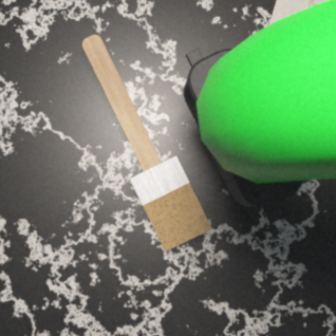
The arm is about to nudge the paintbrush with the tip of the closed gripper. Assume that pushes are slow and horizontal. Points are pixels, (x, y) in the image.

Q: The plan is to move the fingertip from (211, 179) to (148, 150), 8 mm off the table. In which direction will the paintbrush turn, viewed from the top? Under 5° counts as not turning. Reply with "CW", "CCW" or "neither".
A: neither
